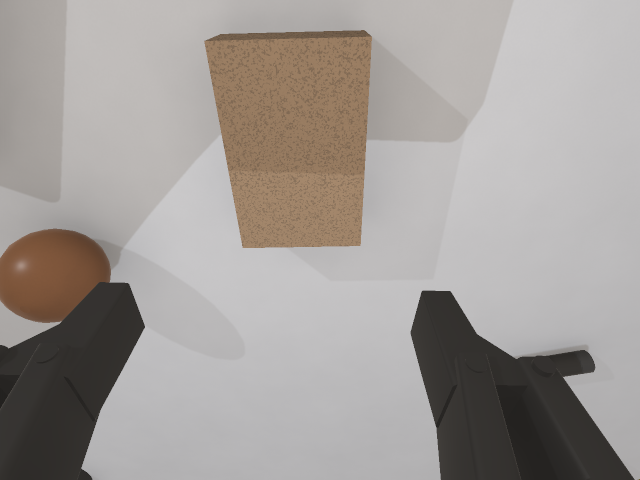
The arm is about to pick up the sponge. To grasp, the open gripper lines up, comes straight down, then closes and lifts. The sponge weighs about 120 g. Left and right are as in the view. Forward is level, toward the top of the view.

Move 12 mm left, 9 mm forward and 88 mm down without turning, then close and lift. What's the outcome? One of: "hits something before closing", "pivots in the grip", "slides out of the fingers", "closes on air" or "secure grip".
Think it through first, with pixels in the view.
Open fingertips: [184, 159] and [353, 164]
Their height above the table: 12 mm
Way in: a finger hits the sponge at [363, 195].
Answer: hits something before closing
